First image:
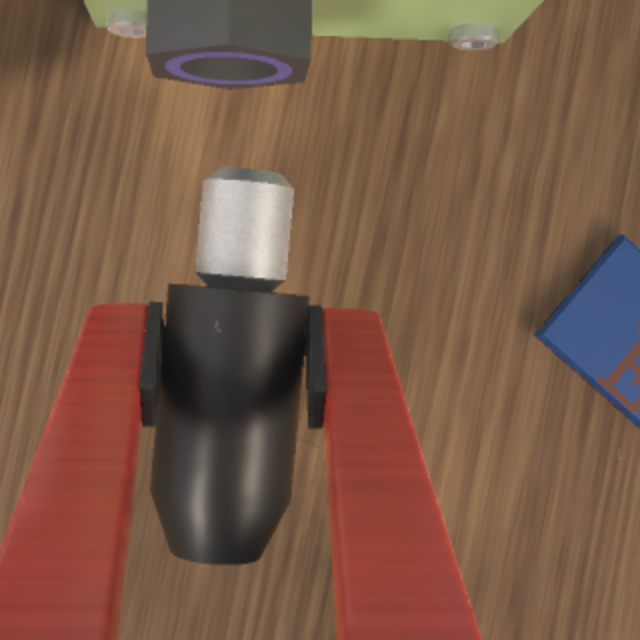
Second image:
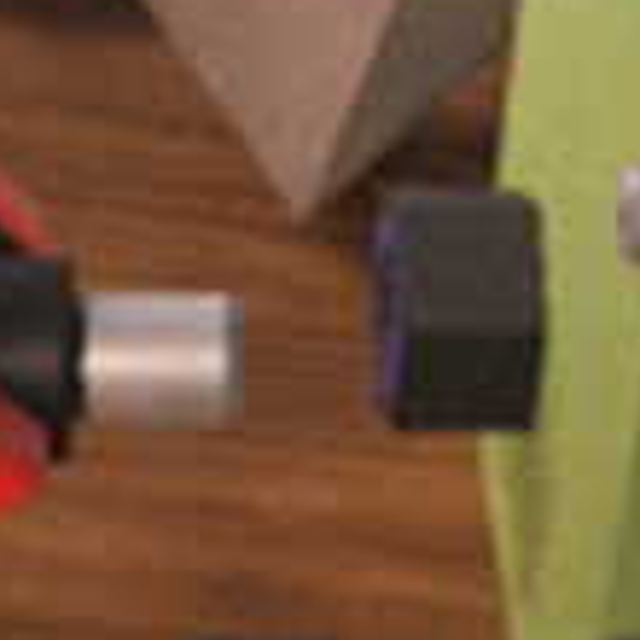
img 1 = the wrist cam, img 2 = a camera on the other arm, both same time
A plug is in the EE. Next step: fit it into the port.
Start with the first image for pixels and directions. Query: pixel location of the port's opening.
(229, 69)
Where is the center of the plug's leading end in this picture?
(250, 171)
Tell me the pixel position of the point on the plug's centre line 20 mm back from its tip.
(234, 340)
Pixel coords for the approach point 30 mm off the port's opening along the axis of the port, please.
(223, 329)
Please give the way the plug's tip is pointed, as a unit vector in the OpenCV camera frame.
[0.09, -1.00, -0.02]
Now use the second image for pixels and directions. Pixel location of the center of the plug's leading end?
(245, 362)
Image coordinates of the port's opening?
(386, 308)
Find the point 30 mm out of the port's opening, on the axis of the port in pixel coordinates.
(10, 307)
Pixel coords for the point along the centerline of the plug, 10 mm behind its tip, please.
(120, 361)
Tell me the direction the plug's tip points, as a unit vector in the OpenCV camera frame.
[1.00, 0.01, 0.00]
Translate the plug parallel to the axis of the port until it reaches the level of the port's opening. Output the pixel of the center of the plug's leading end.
(386, 362)
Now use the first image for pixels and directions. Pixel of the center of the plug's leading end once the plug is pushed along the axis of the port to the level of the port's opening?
(252, 77)
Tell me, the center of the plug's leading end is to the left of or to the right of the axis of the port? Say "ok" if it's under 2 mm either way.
right
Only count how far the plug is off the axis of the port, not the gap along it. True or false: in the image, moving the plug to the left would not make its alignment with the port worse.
True
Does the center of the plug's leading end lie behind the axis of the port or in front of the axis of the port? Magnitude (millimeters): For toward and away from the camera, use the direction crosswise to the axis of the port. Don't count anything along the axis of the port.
3 mm behind
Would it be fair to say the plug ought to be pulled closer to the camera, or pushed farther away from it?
pulled
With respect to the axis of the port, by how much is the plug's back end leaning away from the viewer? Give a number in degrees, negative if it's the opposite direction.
3
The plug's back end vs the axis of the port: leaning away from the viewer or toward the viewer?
away
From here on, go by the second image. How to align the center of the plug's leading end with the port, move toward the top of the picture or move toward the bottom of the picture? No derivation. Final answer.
up
